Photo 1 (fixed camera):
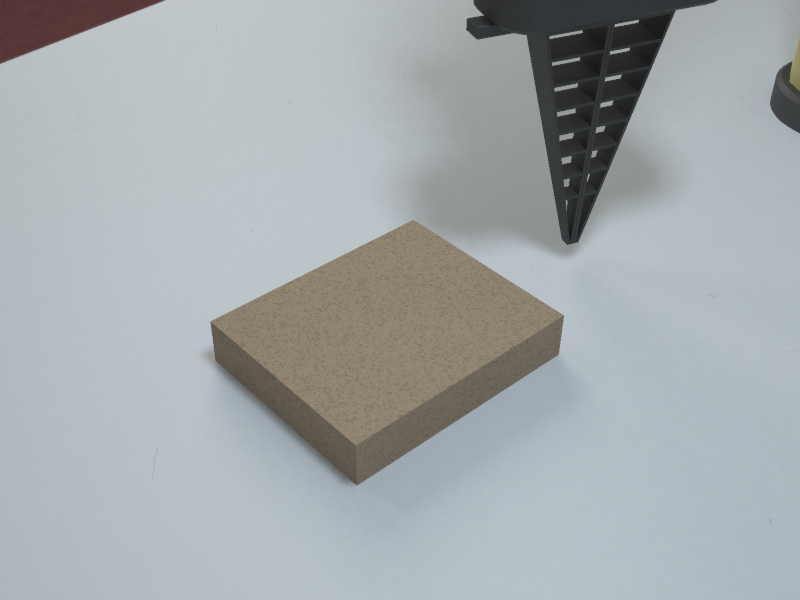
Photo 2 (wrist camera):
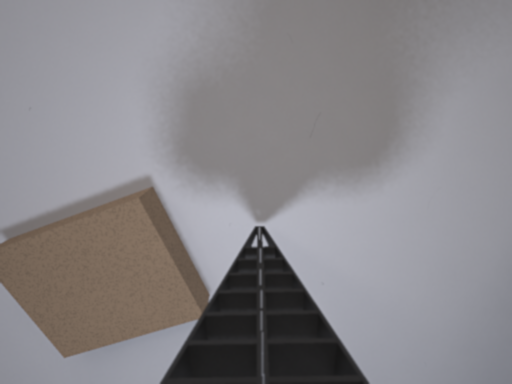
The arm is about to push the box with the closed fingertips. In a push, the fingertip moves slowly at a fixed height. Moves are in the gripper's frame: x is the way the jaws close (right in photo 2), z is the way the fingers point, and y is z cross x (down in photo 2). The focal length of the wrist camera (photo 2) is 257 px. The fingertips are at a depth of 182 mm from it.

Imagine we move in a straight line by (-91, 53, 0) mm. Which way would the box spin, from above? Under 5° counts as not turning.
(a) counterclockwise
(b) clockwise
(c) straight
b

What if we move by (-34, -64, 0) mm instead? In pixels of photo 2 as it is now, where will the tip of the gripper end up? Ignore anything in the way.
(203, 139)
